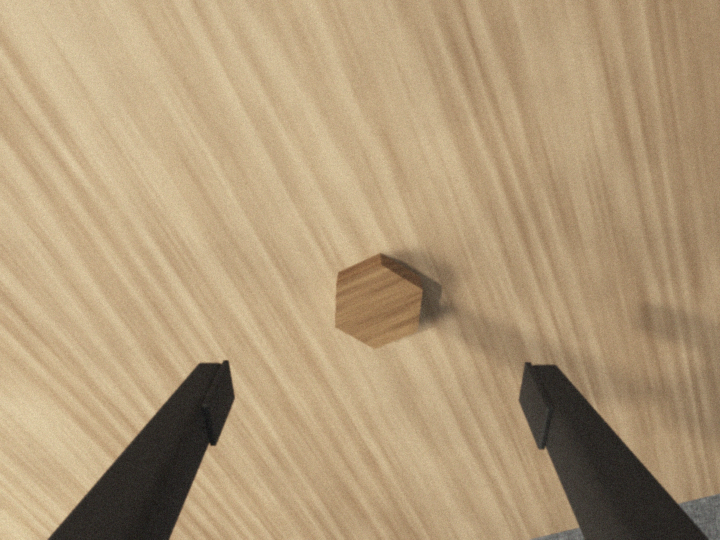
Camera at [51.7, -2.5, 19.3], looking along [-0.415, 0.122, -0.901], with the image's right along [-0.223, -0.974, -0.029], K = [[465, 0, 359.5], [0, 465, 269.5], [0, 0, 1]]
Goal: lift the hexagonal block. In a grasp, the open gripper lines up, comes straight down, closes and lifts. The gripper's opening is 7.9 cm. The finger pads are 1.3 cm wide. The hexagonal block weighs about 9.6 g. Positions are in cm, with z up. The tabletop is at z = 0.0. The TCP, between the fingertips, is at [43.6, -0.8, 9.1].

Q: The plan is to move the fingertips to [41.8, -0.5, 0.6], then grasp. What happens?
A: It's held firmly, and lifts cleanly.

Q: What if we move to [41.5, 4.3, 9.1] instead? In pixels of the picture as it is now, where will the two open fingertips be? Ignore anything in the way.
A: [101, 458] and [357, 461]

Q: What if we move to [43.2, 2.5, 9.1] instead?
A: [130, 407] and [404, 409]

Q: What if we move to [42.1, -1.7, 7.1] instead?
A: [292, 371] and [538, 373]

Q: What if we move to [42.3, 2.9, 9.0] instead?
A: [133, 433] and [397, 436]

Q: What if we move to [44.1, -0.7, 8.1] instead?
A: [235, 345] and [507, 346]

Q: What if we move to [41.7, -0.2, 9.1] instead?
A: [235, 433] and [505, 436]

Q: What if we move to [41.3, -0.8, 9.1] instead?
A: [259, 442] and [527, 445]

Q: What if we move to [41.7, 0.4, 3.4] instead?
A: [259, 330] and [454, 331]
